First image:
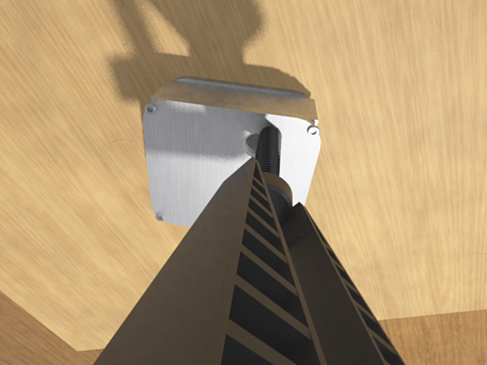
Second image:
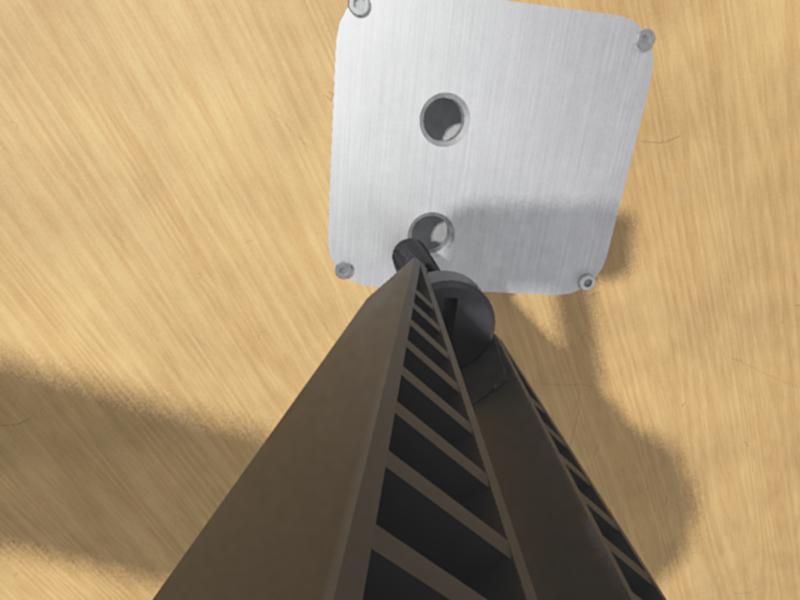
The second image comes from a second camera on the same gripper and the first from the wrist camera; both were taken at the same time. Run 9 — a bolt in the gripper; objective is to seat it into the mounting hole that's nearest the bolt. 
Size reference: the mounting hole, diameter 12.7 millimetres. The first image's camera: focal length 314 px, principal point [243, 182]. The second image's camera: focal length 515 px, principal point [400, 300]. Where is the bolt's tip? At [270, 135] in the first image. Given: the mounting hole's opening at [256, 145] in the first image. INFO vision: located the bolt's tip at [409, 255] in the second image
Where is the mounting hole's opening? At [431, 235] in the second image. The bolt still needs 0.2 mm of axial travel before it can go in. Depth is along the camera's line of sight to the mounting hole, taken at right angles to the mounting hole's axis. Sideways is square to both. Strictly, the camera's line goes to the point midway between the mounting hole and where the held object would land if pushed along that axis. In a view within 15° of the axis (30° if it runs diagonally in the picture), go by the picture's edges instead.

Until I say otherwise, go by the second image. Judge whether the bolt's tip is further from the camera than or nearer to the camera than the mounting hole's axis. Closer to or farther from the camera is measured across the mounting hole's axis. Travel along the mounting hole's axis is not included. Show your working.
The second image: leading end at [409, 255], mounting hole at [431, 235]
The first image: leading end at [270, 135], mounting hole at [256, 145]
Let g be the gap along the axis, d the offset away from the second image's camera, and s the offset to the right in the second image
s ≈ -9.2 mm
In the second image it looks 1.1 mm out along the axis: 0.31 g + 0.95 d + 0.08 s = 1.1
In the first image it looks -6.1 mm out along the axis: 0.49 g - 0.7 d + 0.52 s = -6.1
Solving: g = 0.1 mm, d = 1.9 mm
Answer: Further

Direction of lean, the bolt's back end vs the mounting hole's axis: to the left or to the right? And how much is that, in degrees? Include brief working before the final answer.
Leading end at [409, 255]
50 mm back along its center line: [439, 315]
If it were straight, that would be at [438, 317]
The difference has a component of 1.5 px to the right
At about 4.23 px/mm, that's 1.5 / 4.23 = 0.4 mm
Its back end leans asin(0.4 / 50) = 0° that way
Answer: 0 deg
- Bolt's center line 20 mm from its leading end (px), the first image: [268, 155]
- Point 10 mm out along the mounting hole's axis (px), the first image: [254, 154]
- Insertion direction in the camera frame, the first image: [0.12, -0.58, 0.81]
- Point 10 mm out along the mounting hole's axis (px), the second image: [437, 244]
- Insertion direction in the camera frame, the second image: [-0.12, -0.37, 0.92]
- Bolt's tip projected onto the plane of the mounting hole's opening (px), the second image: [409, 254]
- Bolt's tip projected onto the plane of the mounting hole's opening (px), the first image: [270, 135]
